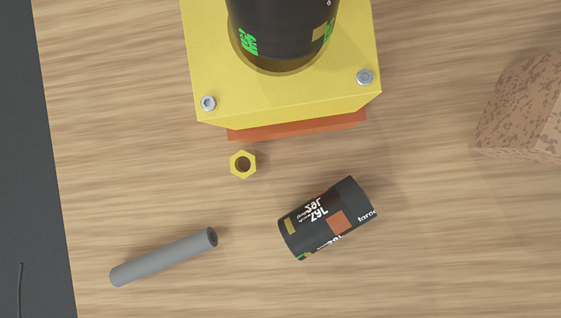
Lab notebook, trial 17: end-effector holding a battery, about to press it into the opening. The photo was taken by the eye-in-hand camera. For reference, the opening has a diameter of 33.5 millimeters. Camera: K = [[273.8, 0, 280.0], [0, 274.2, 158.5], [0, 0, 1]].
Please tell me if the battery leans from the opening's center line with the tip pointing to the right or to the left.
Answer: left

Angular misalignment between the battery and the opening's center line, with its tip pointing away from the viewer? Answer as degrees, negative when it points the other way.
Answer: -19

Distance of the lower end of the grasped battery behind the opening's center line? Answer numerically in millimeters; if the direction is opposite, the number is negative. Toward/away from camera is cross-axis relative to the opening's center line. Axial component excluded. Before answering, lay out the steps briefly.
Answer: Tip at x=282, y=17, opening at x=279, y=21
Gap along the axis ≈ 7.6 mm
Pushed straight in, it lands at x=284, y=28
Its miss has a component of 7.5 px toward the viewer
Scale that way ≈ 2.93 px/mm
Offset = 7.5 / 2.93 = 2.6 mm
Answer: -2.6
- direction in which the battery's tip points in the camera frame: [0.02, 0.31, 0.95]
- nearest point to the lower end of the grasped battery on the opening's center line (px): x=277, y=10
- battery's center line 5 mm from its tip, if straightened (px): x=281, y=10
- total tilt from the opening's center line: 21 deg
